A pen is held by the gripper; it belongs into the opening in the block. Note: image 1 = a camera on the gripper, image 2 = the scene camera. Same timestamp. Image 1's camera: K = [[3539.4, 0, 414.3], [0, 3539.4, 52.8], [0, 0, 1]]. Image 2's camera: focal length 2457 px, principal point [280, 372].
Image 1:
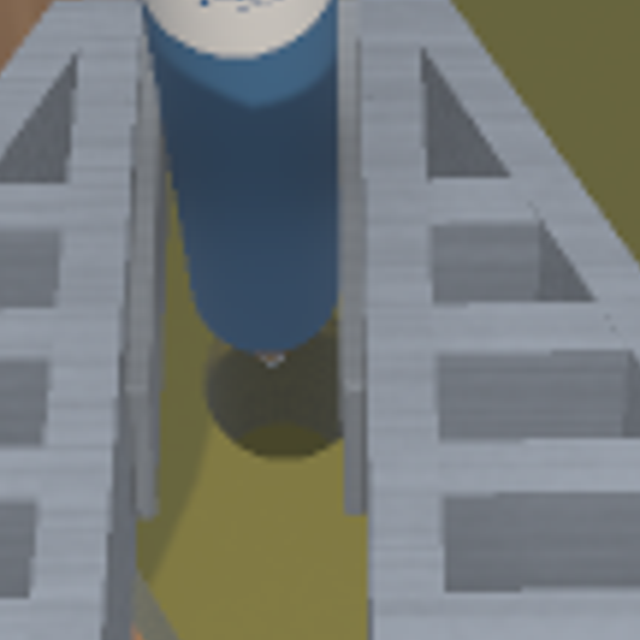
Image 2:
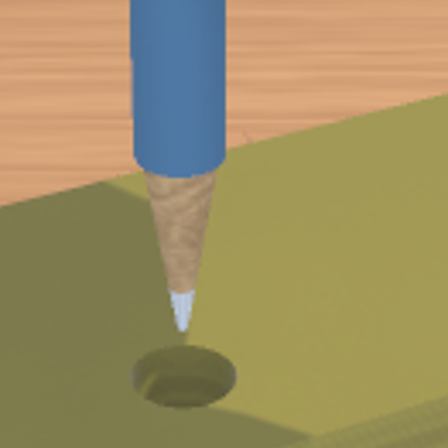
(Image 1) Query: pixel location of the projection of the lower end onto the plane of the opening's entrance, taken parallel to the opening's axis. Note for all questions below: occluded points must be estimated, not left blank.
[272, 379]
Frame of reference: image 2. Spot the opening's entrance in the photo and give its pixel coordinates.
[183, 376]
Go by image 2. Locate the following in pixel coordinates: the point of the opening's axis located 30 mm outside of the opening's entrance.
[182, 87]
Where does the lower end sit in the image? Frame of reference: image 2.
[182, 328]
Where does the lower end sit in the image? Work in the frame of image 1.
[272, 358]
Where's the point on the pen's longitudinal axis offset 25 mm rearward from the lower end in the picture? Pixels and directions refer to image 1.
[262, 249]
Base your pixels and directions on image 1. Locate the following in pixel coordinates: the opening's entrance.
[284, 379]
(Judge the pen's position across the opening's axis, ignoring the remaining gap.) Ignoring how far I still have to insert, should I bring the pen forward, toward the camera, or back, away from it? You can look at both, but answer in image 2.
I should bring it back.
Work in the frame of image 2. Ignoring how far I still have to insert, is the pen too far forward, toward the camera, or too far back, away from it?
It's too far forward.
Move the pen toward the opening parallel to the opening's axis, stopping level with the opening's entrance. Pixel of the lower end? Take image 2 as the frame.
[183, 381]
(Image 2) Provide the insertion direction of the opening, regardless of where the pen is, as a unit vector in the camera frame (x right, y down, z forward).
[-0.02, 0.81, 0.59]
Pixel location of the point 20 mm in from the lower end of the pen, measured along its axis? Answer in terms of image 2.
[179, 137]
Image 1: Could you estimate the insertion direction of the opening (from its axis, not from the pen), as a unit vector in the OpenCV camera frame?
[-0.04, 0.30, 0.95]
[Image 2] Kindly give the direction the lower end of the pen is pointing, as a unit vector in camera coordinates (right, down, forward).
[-0.01, 0.79, 0.61]
